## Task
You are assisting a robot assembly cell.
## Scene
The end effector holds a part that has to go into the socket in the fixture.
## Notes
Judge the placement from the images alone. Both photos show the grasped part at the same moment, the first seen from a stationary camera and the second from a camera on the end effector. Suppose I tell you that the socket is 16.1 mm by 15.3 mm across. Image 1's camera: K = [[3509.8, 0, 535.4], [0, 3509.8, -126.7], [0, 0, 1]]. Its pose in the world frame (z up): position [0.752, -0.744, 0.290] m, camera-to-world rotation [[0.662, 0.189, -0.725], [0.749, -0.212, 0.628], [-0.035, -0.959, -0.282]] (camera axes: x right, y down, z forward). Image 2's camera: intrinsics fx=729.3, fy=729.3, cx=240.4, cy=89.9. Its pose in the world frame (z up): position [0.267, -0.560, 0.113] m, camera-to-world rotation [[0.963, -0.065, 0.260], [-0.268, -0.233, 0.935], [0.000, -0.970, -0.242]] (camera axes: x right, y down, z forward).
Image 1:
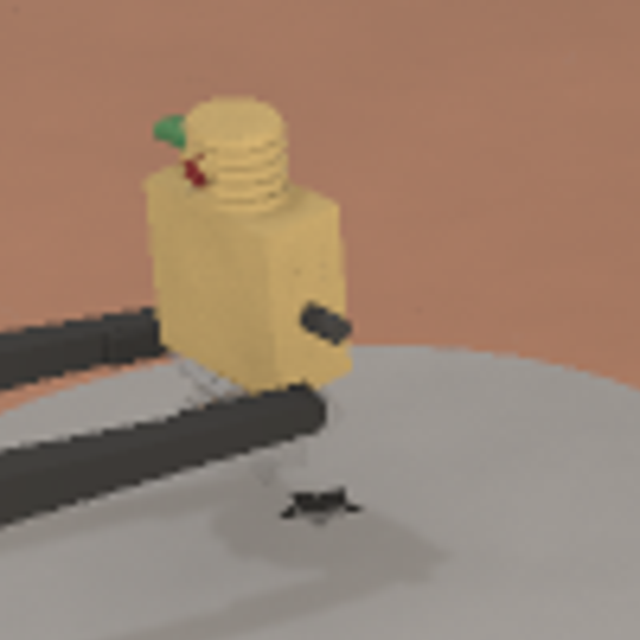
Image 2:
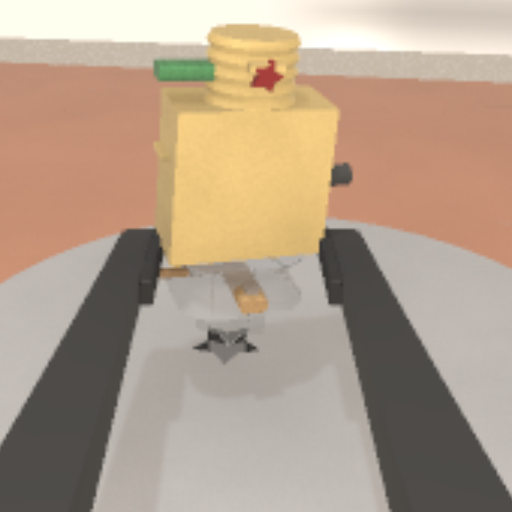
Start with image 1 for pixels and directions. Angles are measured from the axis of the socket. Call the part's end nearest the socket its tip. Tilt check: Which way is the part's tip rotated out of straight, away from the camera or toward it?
The tip is rotated 5° away from the camera.

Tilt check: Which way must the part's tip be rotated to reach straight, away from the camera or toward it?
The tip must be rotated 5° toward the camera.

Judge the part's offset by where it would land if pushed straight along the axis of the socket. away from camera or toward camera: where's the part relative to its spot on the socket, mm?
toward camera, 4 mm

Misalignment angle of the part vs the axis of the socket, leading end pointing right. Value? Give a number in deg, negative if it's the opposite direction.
+1

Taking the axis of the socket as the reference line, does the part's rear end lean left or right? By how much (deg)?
Left, 1°

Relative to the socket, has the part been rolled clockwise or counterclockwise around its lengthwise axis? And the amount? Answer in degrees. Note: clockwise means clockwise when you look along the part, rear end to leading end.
Counterclockwise, 2°

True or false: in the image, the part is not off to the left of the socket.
False

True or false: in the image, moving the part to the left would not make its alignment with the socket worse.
False
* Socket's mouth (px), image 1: [319, 506]
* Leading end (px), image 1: [264, 463]
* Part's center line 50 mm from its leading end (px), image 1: [241, 203]
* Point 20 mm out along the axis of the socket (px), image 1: [313, 401]
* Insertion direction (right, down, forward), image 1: [0.03, 0.96, 0.28]
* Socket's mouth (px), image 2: [226, 343]
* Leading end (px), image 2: [229, 325]
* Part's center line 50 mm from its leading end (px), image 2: [248, 109]
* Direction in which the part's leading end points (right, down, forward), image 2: [-0.08, 0.95, 0.30]
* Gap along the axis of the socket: 11 mm
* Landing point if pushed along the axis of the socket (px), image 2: [229, 369]
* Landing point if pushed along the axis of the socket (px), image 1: [268, 521]
